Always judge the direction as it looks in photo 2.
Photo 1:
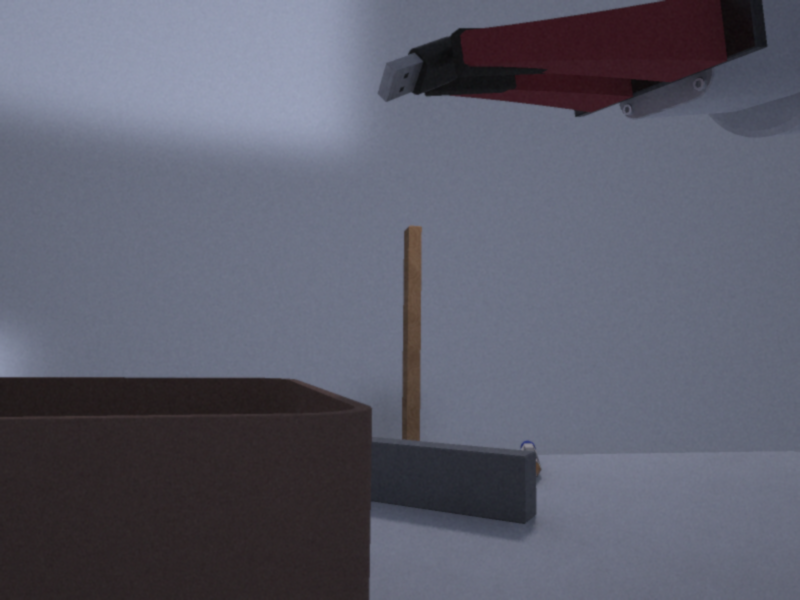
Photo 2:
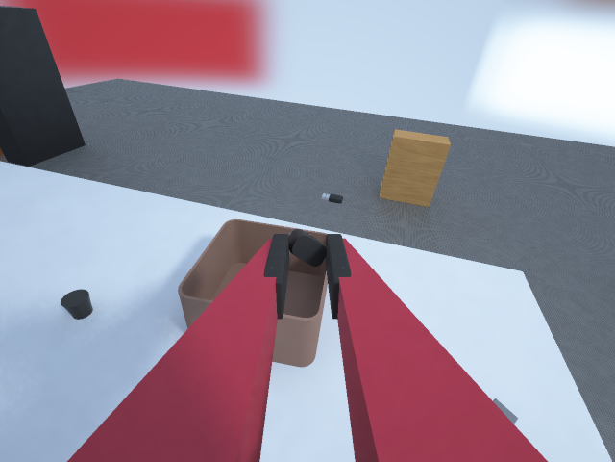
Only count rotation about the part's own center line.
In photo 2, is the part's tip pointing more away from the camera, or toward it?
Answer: away
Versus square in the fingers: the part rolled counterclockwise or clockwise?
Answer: clockwise
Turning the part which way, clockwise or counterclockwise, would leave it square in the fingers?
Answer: counterclockwise
